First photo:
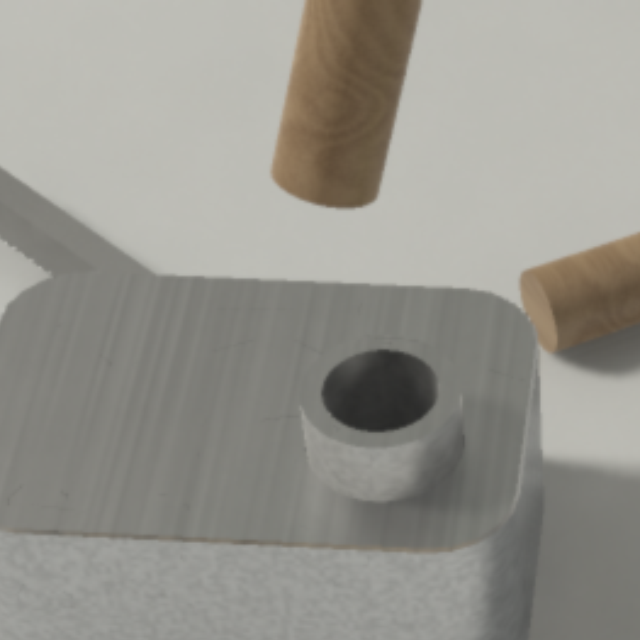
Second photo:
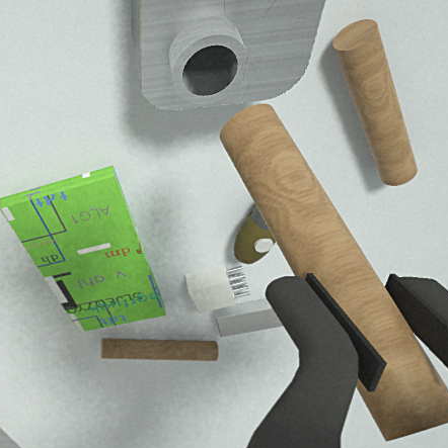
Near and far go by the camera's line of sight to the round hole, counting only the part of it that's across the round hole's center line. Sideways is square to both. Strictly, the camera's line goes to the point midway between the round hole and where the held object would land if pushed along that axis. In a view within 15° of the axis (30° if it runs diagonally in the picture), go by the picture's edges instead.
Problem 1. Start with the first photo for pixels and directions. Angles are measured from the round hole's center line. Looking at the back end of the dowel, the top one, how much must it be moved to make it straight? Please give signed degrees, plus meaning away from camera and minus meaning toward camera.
-12.9°
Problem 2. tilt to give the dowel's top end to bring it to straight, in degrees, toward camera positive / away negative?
+12.9°
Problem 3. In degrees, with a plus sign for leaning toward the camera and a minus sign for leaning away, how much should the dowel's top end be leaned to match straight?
+12.9°
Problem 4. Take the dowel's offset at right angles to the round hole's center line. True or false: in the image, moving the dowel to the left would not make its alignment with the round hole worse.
False
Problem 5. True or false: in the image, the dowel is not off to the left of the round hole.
False
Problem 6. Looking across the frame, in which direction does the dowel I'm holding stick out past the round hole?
To the left.
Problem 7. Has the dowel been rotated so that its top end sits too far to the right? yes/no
yes
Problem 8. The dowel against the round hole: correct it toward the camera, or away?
toward the camera
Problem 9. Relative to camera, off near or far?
Far
